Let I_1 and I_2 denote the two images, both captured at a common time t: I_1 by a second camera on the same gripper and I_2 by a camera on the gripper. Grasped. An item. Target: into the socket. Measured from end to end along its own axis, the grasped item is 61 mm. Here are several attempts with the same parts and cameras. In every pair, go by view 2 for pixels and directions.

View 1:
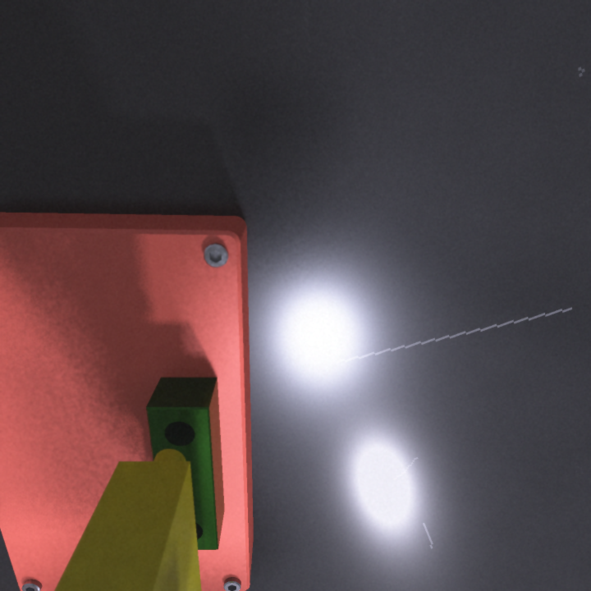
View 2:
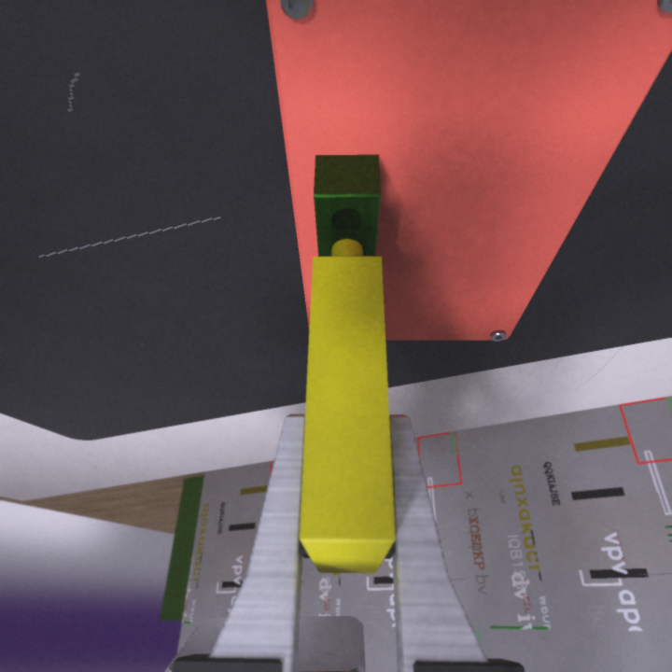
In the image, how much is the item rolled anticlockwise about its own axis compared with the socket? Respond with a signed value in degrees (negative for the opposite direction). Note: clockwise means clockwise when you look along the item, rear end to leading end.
0
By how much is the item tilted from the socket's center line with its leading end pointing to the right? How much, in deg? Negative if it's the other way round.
0
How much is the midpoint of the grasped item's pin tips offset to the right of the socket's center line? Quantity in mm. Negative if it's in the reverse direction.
0
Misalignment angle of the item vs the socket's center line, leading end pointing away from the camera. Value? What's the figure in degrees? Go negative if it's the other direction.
0
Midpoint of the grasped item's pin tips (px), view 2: (347, 290)

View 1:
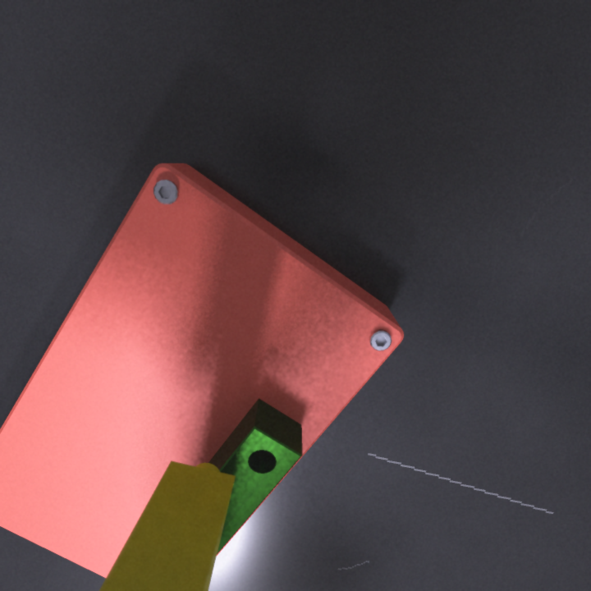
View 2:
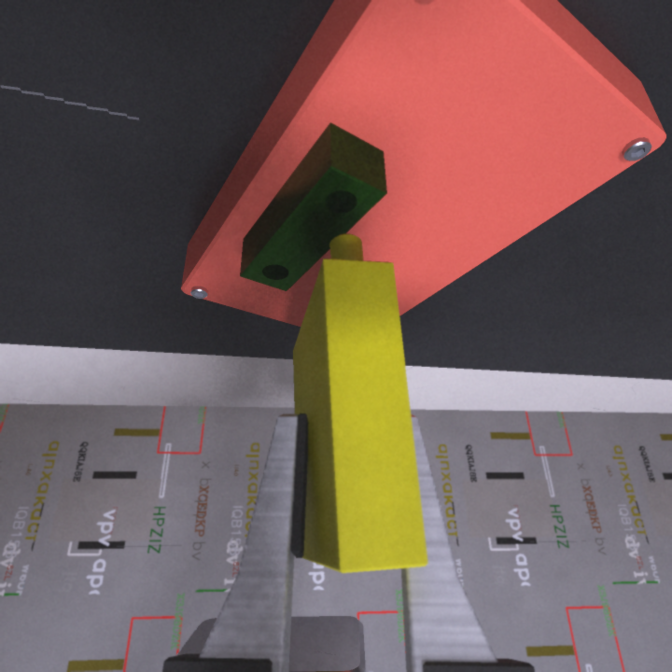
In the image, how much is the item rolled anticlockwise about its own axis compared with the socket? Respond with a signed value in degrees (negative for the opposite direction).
+22
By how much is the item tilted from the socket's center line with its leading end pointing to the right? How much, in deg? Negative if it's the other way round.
-3
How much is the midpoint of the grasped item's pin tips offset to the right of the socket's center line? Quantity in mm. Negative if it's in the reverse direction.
+6
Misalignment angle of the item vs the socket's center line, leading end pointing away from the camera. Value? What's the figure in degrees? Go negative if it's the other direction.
-5
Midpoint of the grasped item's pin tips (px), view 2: (331, 278)

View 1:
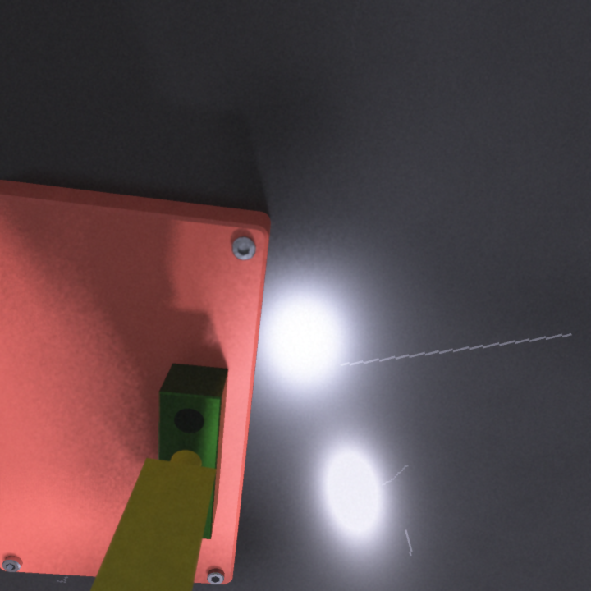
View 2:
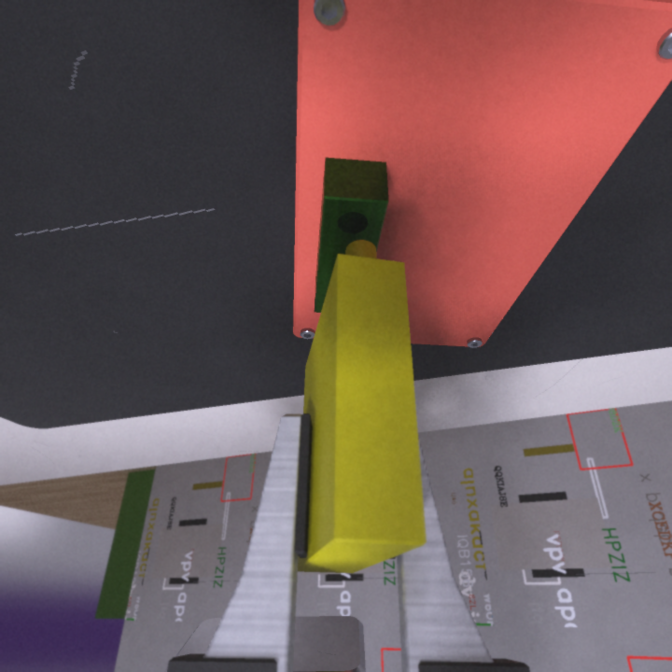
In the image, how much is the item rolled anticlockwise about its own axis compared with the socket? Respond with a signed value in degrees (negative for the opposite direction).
-6
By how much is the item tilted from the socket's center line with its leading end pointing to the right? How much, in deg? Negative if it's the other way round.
0
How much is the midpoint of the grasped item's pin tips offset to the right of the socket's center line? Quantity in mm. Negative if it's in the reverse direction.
0
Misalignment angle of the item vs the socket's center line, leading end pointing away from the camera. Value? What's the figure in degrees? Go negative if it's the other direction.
0
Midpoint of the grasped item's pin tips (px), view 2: (346, 290)

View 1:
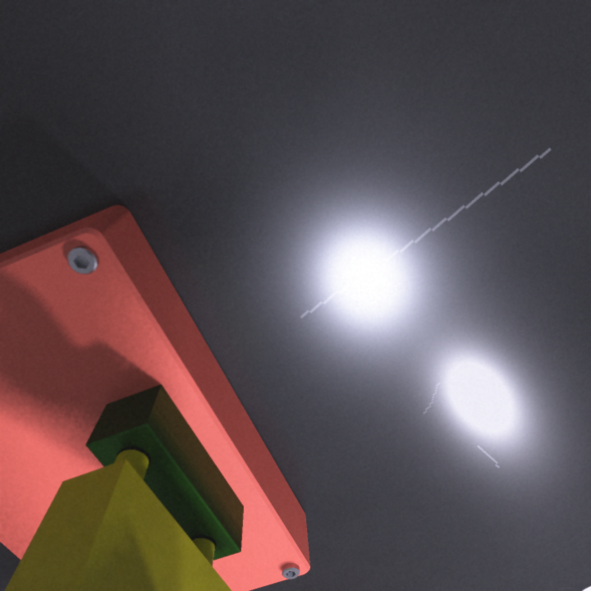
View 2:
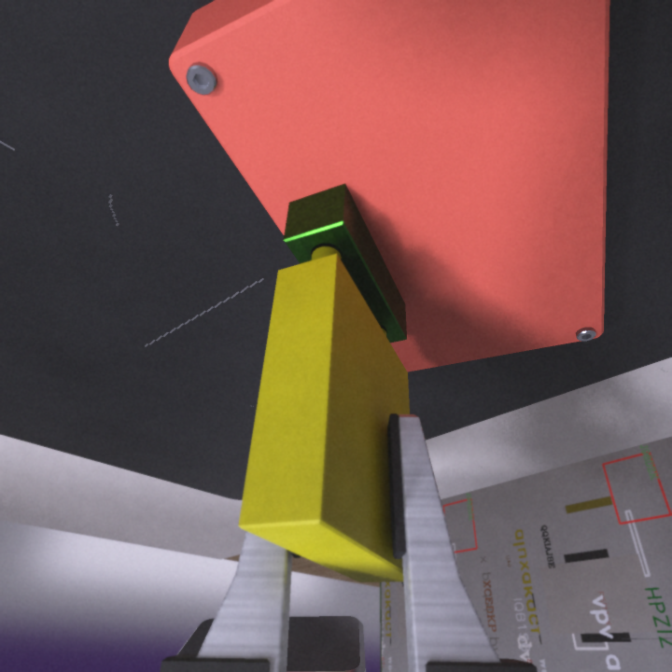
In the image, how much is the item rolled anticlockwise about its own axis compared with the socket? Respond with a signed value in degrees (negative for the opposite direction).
0
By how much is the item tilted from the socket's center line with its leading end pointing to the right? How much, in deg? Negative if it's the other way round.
0
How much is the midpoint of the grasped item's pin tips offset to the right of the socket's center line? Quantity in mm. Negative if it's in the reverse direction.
0
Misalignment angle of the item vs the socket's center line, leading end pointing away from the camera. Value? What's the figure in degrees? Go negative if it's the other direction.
0
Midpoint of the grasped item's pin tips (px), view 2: (352, 297)

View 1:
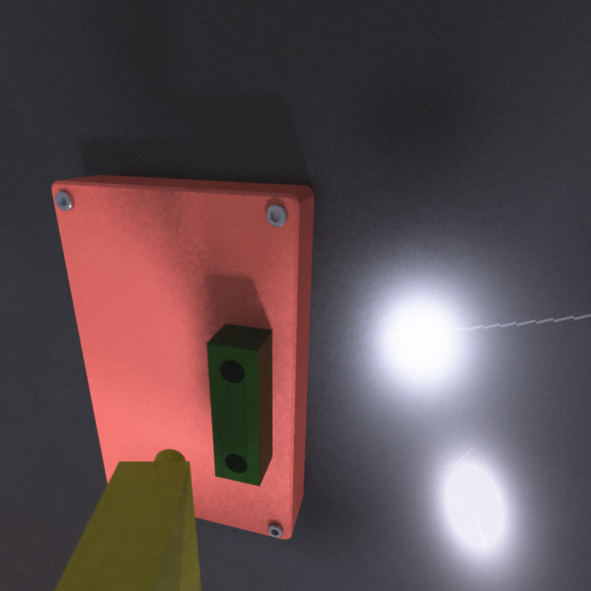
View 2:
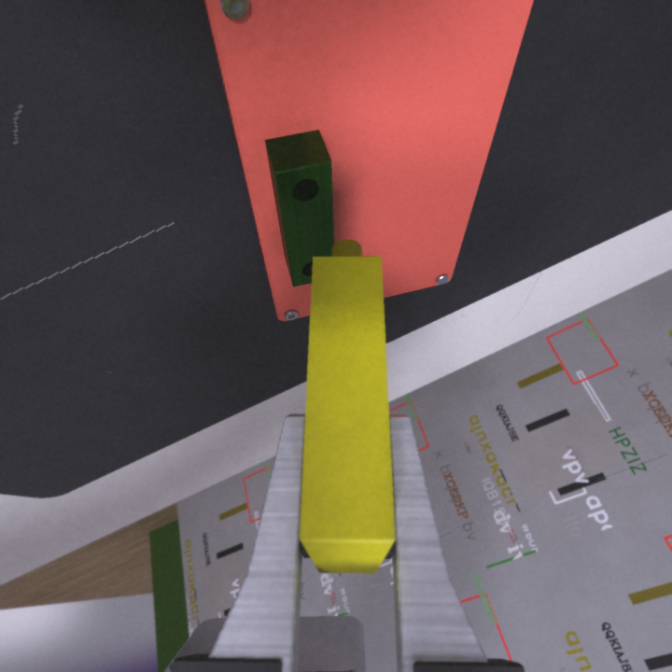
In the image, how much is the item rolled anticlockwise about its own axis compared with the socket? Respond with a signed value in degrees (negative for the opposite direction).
0
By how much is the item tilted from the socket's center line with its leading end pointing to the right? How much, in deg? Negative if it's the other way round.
+16
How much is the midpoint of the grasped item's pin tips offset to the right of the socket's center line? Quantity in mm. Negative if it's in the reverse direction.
+4
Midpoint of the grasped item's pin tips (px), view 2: (347, 290)

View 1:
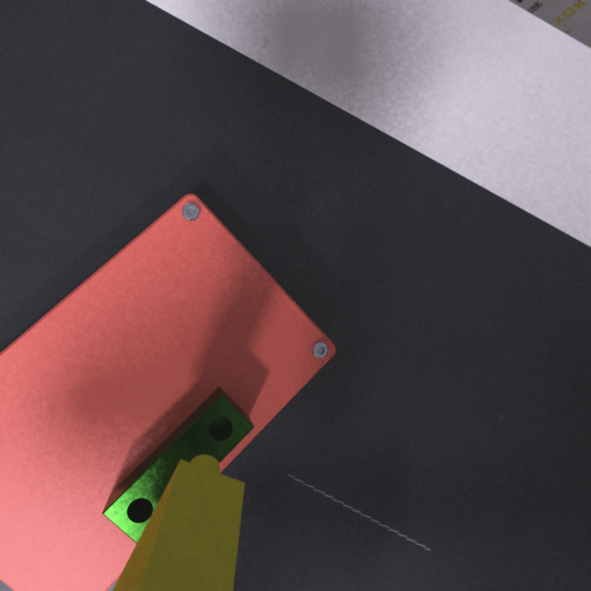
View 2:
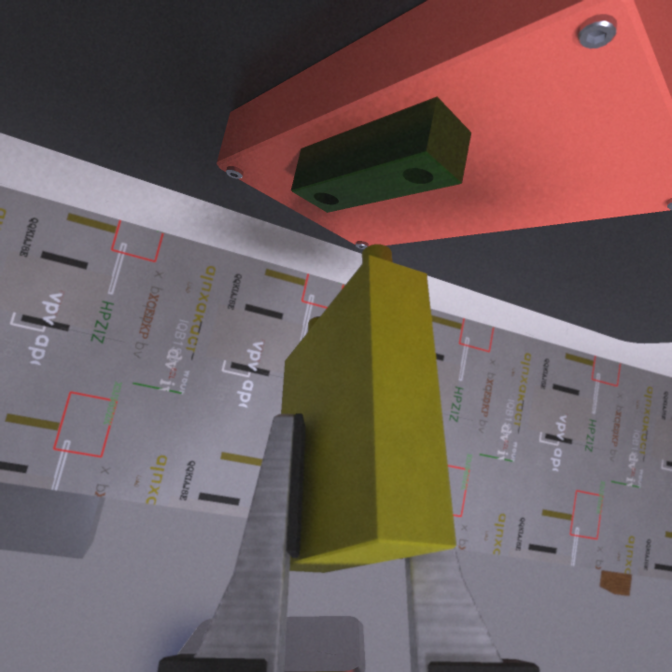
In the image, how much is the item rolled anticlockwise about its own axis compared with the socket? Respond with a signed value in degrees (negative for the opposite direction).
+22
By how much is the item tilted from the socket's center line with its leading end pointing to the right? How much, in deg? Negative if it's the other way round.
-10
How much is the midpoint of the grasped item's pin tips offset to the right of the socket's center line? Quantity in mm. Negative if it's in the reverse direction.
0
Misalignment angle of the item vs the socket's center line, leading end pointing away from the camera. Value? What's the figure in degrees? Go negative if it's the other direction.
+24
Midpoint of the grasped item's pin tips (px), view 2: (345, 290)
